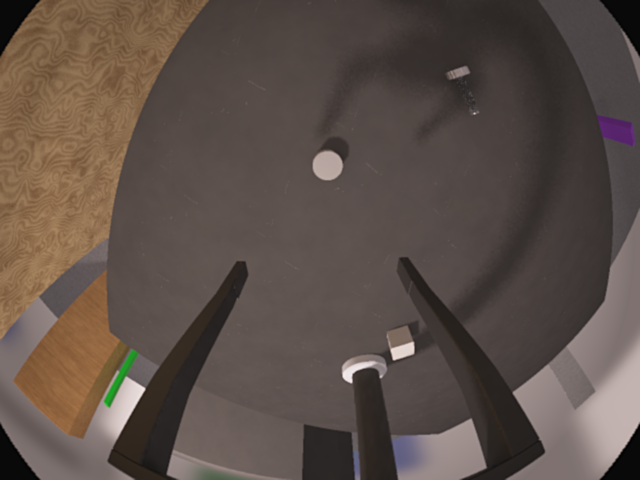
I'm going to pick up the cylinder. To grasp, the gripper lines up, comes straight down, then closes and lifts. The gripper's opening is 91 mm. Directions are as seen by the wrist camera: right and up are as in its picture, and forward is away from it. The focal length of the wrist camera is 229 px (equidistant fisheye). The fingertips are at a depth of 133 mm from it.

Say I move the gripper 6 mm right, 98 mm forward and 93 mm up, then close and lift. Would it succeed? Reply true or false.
true

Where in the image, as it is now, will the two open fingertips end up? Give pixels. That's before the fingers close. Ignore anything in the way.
(283, 168) and (369, 166)

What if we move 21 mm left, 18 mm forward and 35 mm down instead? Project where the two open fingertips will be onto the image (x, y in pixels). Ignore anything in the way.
(229, 312) and (357, 313)

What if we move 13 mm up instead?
(246, 247) and (397, 243)

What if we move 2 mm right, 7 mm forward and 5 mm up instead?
(252, 258) and (396, 255)

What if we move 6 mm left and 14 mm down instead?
(238, 289) and (387, 286)

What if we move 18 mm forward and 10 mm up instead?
(255, 251) and (389, 247)

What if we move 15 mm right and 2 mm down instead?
(270, 271) and (418, 266)

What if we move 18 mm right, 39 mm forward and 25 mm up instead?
(285, 229) and (402, 227)

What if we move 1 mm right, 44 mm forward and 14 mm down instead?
(266, 279) and (380, 276)
